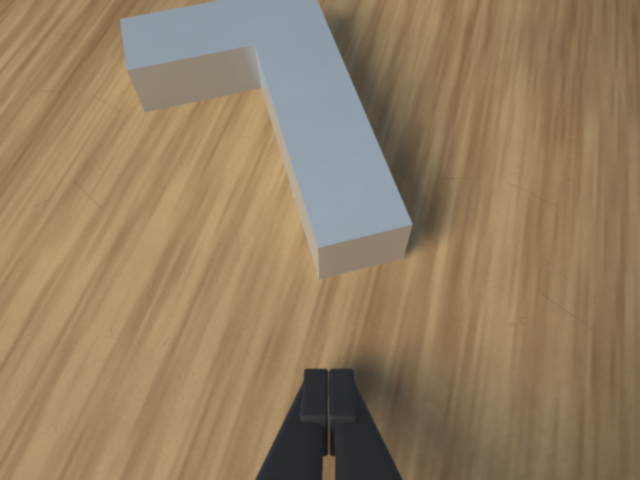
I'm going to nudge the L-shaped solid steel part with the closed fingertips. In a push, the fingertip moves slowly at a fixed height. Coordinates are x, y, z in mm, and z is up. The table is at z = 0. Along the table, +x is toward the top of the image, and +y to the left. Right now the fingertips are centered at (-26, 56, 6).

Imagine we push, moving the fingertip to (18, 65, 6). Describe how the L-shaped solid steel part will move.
It slides along with almost no turn.
